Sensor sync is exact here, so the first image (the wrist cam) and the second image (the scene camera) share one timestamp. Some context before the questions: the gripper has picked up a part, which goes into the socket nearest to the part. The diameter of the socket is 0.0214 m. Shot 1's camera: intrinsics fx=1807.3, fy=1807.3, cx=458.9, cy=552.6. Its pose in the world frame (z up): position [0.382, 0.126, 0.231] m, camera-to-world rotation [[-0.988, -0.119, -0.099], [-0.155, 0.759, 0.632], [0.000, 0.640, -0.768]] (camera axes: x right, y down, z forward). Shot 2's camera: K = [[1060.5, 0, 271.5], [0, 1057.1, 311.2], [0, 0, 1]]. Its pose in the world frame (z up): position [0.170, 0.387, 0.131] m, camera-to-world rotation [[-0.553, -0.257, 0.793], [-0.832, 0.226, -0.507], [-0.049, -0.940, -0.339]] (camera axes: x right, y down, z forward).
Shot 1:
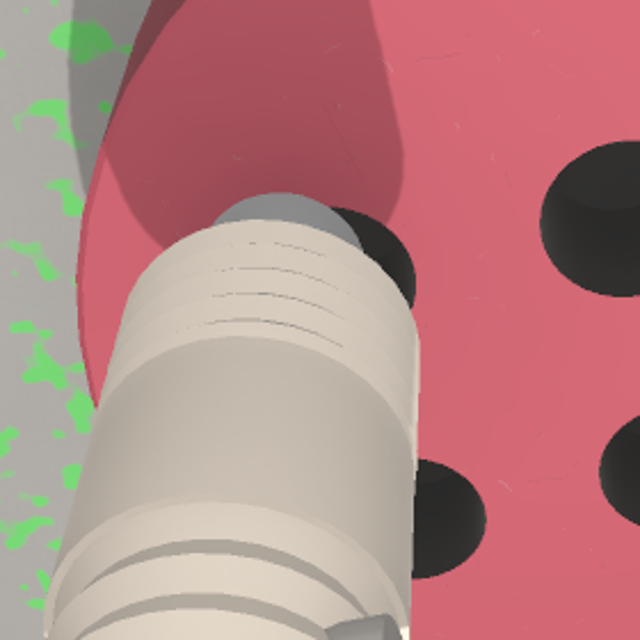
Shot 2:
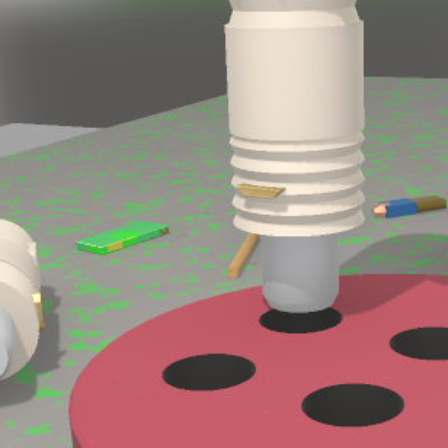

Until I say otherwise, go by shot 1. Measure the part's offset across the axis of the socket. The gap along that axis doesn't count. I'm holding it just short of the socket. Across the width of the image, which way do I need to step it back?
To the right.

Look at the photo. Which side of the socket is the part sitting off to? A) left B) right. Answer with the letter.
A

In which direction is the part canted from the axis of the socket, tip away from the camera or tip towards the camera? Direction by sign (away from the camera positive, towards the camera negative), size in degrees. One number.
+1

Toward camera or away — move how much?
4.2 mm away from the camera.

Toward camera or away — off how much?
4.2 mm toward the camera.

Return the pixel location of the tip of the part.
(285, 255)

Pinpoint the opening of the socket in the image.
(330, 283)

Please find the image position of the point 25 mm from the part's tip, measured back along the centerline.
(268, 367)

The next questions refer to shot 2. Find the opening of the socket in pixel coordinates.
(300, 318)

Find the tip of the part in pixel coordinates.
(301, 301)

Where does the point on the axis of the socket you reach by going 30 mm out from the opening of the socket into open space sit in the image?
(295, 203)

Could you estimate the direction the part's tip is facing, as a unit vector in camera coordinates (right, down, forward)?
[0.03, 0.94, 0.33]

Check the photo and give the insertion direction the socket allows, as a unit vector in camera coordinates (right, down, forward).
[0.05, 0.94, 0.34]

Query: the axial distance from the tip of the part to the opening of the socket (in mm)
1.9

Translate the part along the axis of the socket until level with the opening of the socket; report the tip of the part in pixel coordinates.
(301, 308)

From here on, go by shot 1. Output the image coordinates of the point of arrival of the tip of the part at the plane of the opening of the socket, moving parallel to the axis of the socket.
(286, 247)

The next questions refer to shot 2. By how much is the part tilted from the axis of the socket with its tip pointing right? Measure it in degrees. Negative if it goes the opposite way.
-1

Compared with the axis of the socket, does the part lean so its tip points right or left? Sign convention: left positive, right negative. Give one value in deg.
+1
